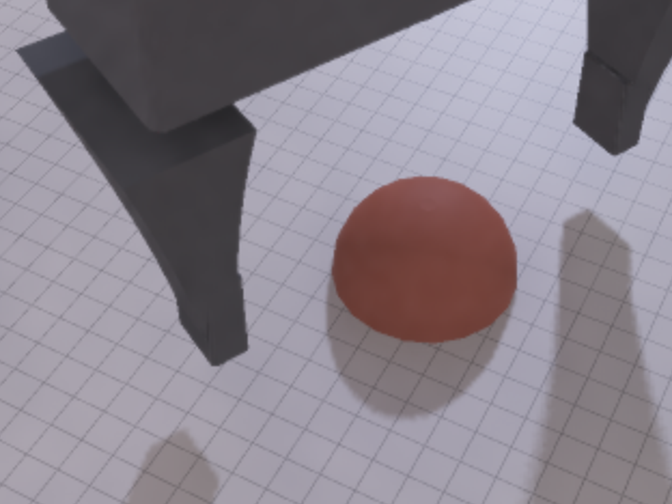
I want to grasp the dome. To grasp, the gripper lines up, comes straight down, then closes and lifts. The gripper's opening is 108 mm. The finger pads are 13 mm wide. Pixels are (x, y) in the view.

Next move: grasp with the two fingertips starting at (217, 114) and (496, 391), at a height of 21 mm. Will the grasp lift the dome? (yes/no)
no
